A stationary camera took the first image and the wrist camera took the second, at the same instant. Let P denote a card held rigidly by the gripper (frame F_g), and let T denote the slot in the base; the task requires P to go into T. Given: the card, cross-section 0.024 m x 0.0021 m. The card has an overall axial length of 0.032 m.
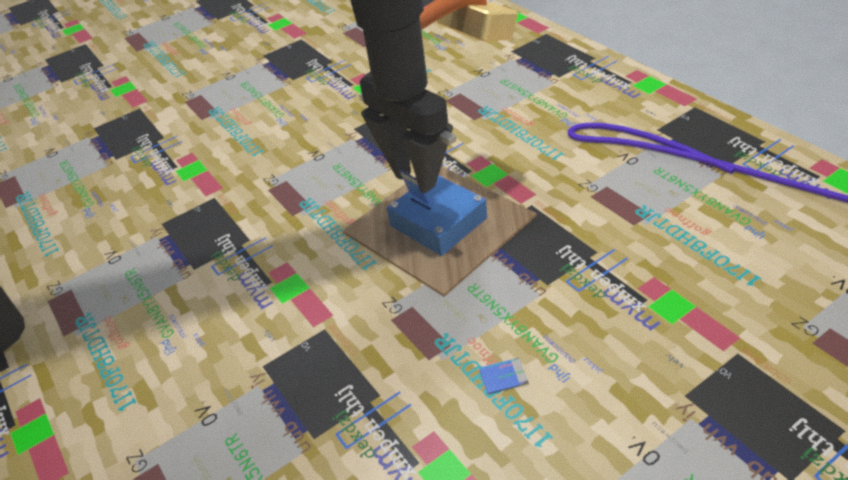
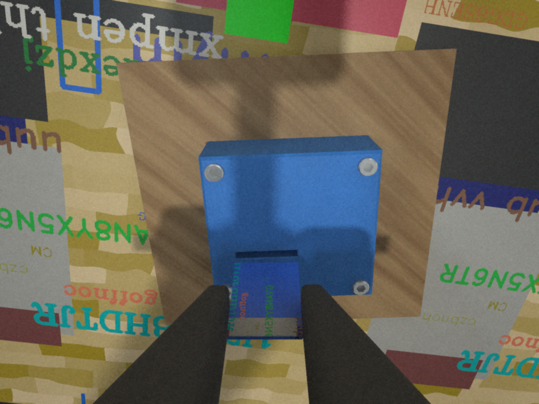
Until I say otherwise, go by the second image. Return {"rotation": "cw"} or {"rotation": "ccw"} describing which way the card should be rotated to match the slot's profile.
{"rotation": "ccw"}
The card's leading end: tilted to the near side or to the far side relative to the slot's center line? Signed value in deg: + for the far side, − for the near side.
-13.8
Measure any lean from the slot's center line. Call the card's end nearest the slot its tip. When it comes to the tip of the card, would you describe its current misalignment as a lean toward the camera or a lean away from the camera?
Toward
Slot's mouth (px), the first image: (420, 203)
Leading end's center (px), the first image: (419, 198)
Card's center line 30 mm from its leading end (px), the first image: (409, 176)
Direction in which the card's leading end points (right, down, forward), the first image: [0.28, 0.56, 0.78]
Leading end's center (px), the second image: (266, 264)
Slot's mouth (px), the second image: (266, 254)
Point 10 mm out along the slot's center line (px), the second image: (266, 268)
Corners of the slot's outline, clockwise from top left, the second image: (235, 252), (297, 250), (297, 256), (235, 259)
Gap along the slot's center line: 6.8 mm
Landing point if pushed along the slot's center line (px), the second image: (266, 254)
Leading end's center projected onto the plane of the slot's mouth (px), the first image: (420, 203)
